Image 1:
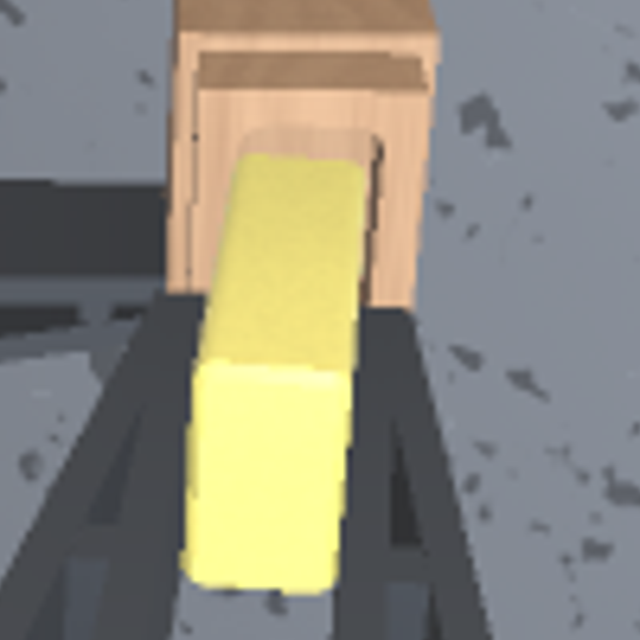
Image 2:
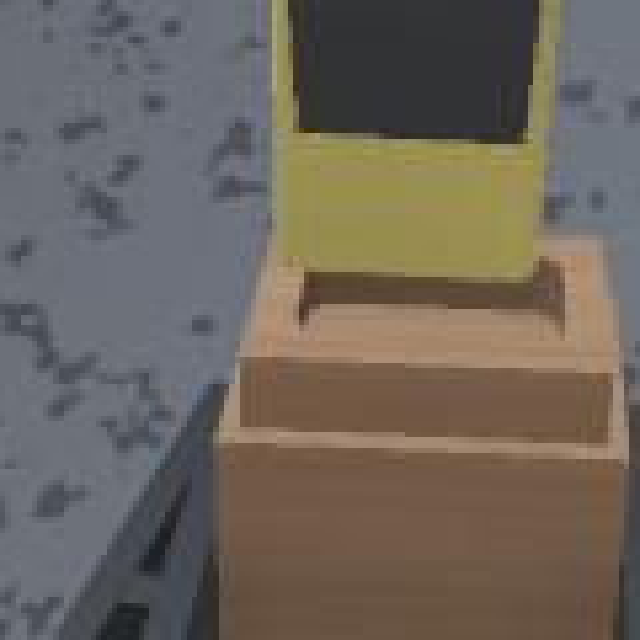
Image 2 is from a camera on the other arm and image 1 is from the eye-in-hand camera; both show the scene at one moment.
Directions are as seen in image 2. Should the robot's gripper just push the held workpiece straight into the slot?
Not yet. Swing the held workpiece's tail end 8.1° further from the camera, pivoting on its leading end. Shift the held workpiece 2 mm to the right and 1 mm further from the camera. Then guide it straight in.
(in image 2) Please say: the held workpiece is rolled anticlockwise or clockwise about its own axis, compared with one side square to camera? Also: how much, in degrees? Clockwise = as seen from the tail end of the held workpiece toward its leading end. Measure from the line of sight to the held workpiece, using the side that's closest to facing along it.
2.6° clockwise
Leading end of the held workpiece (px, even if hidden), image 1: (294, 253)
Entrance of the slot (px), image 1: (304, 232)
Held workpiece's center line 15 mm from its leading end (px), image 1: (277, 384)
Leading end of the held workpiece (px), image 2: (409, 236)
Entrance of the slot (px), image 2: (433, 293)
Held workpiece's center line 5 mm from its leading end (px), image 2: (411, 180)
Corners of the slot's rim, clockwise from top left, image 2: (311, 246), (563, 258), (567, 344), (291, 331)
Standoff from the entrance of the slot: 5 mm
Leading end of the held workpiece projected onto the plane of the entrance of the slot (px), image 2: (407, 302)
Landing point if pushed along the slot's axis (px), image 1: (289, 212)
